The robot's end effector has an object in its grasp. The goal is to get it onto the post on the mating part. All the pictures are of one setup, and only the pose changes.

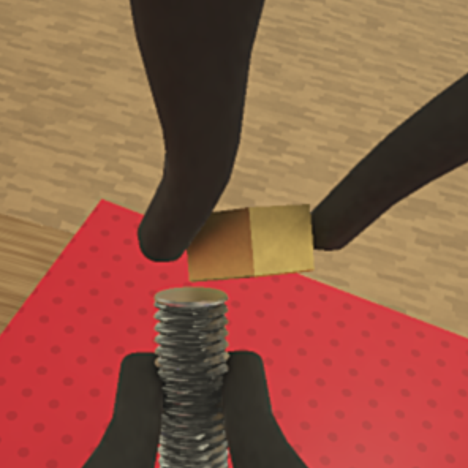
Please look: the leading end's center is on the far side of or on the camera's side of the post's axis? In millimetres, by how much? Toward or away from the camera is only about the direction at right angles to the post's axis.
far side, 4.0 mm

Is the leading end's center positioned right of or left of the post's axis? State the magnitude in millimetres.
right, 9.3 mm

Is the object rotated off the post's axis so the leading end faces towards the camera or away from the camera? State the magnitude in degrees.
towards, 10°

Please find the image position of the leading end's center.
(249, 276)

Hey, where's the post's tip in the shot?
(190, 294)

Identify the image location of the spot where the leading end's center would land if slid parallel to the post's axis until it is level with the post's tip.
(249, 288)

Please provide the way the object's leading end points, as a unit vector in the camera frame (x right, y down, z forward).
[0.09, 0.99, 0.10]

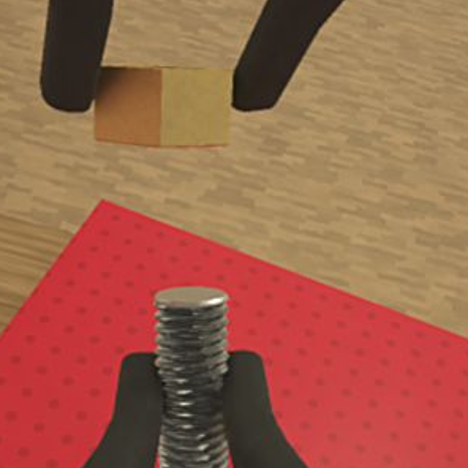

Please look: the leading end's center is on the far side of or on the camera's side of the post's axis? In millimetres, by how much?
far side, 1.6 mm

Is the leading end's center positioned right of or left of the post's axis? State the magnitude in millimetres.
left, 3.8 mm

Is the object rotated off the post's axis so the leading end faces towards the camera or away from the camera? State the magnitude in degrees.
away, 5°

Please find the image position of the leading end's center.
(162, 139)

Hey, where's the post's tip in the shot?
(190, 294)

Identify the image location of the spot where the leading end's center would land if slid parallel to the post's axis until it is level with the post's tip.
(166, 292)

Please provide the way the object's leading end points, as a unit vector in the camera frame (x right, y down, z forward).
[-0.04, 0.93, 0.36]

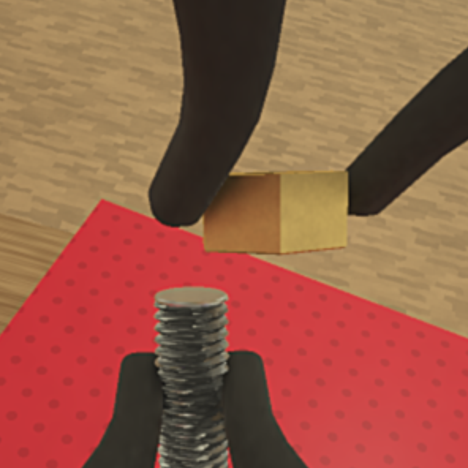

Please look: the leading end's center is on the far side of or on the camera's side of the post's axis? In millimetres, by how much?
camera's side, 7.7 mm

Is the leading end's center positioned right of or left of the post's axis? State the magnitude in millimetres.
right, 12.0 mm

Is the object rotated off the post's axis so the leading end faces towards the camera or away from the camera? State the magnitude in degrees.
towards, 2°

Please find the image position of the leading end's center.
(271, 245)

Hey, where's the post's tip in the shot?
(190, 294)

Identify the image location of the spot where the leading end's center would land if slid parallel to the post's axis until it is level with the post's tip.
(270, 305)

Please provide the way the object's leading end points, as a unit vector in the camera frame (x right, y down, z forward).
[0.03, 0.97, 0.23]

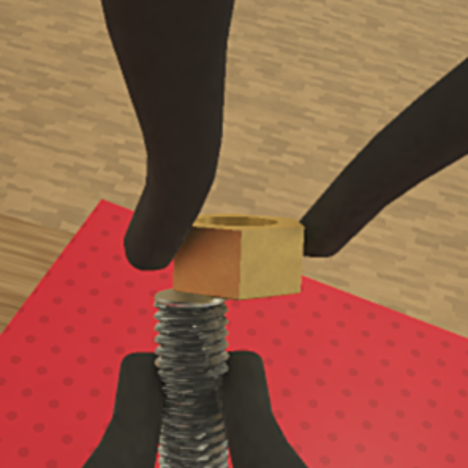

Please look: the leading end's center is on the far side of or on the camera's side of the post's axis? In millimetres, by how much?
far side, 1.9 mm

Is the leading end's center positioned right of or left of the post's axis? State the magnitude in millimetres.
right, 6.9 mm

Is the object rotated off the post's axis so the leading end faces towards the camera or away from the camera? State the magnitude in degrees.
0°

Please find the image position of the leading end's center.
(234, 285)

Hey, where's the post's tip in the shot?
(190, 294)

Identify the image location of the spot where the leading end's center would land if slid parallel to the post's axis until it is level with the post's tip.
(234, 291)

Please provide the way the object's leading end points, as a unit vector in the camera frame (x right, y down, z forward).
[-0.02, 0.96, 0.27]

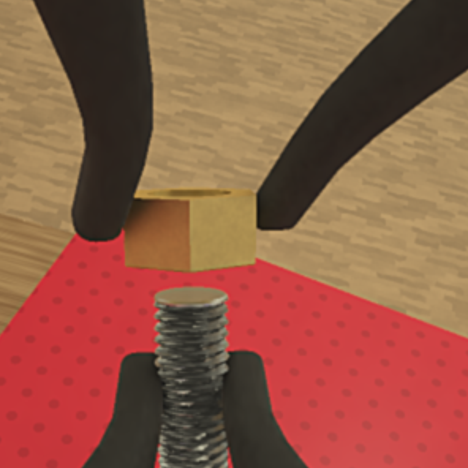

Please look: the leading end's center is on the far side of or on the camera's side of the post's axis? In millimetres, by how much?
0.0 mm

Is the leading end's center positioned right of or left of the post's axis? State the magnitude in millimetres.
0.0 mm

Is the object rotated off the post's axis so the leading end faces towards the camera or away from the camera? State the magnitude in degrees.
0°

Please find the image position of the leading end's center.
(190, 259)

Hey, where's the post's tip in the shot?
(190, 294)

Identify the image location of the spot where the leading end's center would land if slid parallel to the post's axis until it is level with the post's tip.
(190, 294)

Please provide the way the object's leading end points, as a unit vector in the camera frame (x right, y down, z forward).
[0.01, 0.96, 0.27]

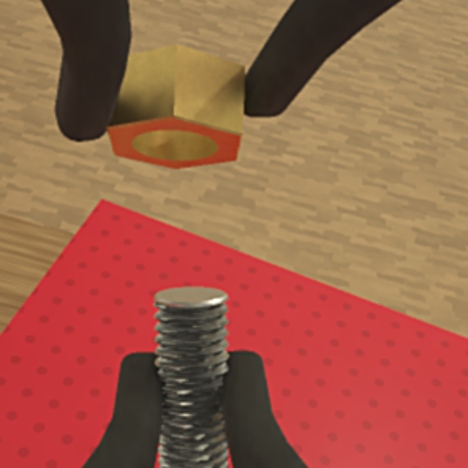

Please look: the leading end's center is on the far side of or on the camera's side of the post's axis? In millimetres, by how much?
camera's side, 0.2 mm

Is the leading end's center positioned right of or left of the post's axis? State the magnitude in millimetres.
left, 2.0 mm

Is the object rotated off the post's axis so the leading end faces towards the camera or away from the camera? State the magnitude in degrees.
towards, 21°

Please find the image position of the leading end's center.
(174, 146)

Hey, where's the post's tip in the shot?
(190, 294)

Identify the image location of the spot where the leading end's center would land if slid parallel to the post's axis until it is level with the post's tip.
(178, 294)

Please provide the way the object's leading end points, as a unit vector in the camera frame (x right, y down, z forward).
[-0.04, 0.99, -0.10]

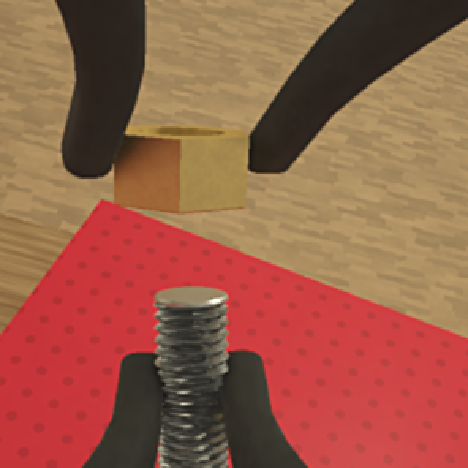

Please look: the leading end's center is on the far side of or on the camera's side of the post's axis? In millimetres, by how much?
far side, 1.6 mm

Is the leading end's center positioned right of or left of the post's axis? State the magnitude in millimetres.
left, 1.4 mm

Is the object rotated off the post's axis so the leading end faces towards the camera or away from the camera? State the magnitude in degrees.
away, 5°

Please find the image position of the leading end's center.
(180, 200)

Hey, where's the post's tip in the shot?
(190, 294)

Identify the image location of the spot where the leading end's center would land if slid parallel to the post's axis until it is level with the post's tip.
(182, 292)

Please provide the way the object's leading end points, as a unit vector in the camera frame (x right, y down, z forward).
[-0.03, 0.94, 0.35]

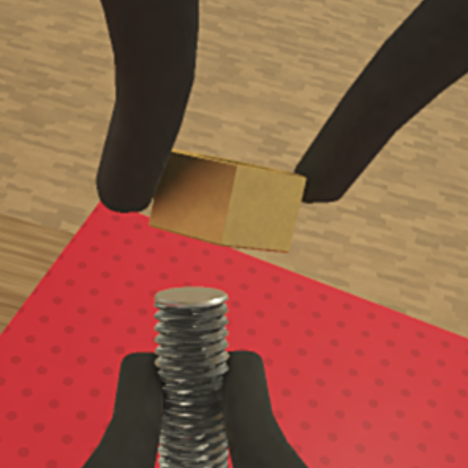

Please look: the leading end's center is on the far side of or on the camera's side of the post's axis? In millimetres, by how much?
camera's side, 8.8 mm

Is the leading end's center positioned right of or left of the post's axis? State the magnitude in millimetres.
right, 4.0 mm

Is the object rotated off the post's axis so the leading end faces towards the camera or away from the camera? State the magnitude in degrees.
0°

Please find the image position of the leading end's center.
(217, 234)

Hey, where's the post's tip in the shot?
(190, 294)

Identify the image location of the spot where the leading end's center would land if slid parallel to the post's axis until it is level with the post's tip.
(217, 307)

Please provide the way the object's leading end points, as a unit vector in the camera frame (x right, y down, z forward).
[-0.19, 0.95, 0.26]
